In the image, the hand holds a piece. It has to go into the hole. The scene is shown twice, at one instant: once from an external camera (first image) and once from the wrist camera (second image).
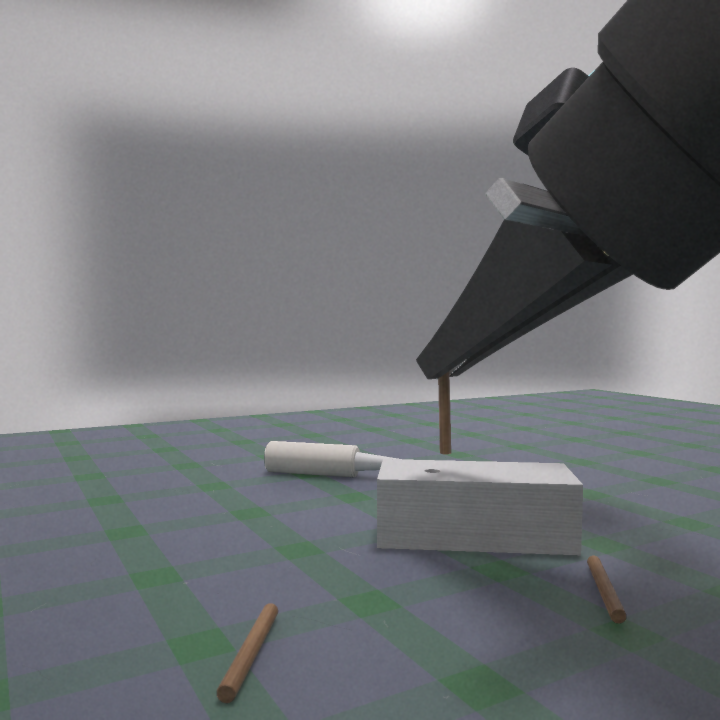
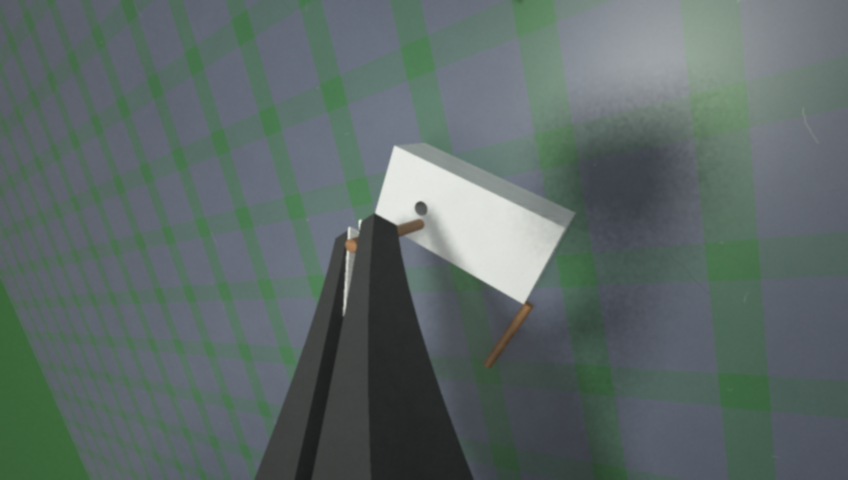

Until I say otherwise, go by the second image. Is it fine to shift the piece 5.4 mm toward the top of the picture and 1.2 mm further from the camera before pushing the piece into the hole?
No. Tilt the piece's back end 4 degrees toward the bottom of the picture, pivoting on its tip. Then make that move, and slide it straight in.

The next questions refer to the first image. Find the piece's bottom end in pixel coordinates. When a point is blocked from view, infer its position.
(445, 453)

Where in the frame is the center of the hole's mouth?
(432, 470)

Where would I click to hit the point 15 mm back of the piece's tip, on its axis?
(444, 412)

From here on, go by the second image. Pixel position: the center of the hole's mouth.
(421, 208)

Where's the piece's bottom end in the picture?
(419, 224)

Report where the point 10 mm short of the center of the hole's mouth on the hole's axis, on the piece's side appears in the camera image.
(408, 213)

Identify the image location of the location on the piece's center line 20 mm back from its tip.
(390, 233)

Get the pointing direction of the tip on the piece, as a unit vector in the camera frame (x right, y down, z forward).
[0.49, -0.19, 0.85]

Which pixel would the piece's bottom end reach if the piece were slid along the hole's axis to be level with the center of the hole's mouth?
(428, 220)

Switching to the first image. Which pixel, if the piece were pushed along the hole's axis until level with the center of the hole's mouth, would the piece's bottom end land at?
(445, 473)

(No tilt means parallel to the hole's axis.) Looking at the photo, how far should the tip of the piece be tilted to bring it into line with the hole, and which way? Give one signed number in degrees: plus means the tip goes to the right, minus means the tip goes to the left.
-2°

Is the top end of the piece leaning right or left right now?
Left
